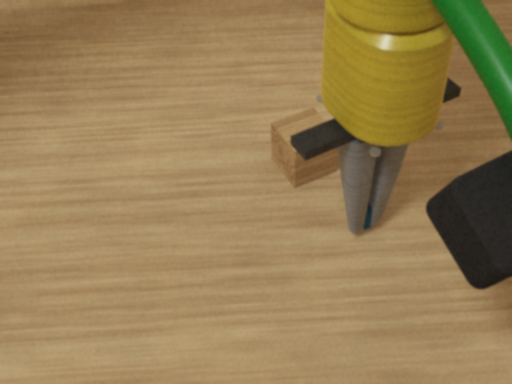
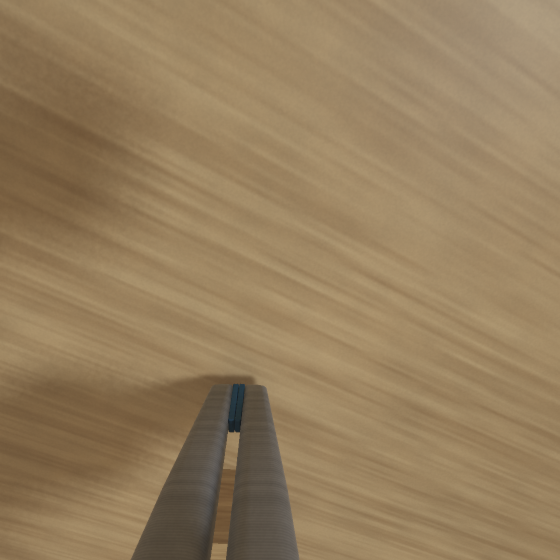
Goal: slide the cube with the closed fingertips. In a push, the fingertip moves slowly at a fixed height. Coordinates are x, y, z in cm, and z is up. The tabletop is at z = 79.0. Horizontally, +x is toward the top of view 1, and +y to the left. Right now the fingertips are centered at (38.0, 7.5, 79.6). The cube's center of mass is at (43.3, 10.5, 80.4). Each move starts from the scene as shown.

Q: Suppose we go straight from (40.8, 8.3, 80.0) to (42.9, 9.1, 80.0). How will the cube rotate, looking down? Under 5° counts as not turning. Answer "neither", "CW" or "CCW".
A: CCW

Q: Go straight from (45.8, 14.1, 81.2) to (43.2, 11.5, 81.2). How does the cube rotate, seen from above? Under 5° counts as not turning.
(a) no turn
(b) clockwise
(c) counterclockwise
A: c

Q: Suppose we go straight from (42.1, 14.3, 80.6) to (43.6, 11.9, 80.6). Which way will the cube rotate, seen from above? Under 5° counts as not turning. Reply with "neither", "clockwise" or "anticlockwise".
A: clockwise
